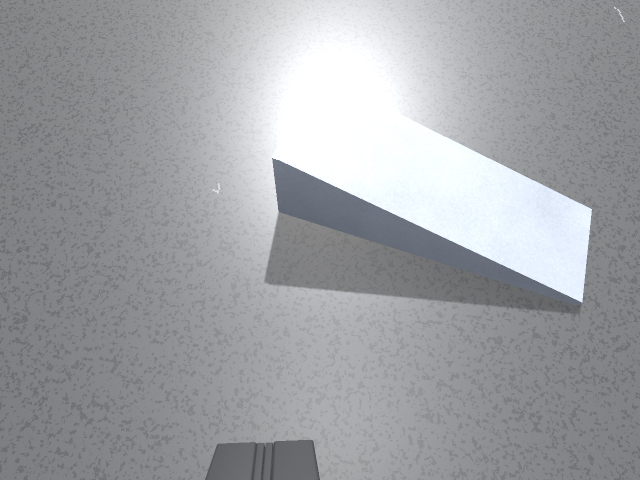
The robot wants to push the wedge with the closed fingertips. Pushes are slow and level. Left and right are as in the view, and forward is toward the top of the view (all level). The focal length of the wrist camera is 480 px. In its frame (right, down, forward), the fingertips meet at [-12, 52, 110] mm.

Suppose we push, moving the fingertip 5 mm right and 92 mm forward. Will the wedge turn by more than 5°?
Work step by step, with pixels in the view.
The push goes from [266, 466] to [298, 145].
In the view, it goes mostly up.
The center of mass is at [400, 184]. Projected to the push's height, it's at [401, 179].
The push's line passes left of the center of mass.
Pushing up, left of the center of mass, turns it clockwise.
Answer: Yes.

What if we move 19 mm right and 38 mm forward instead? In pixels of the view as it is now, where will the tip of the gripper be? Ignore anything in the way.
[344, 309]

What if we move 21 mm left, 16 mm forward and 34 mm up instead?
[140, 362]
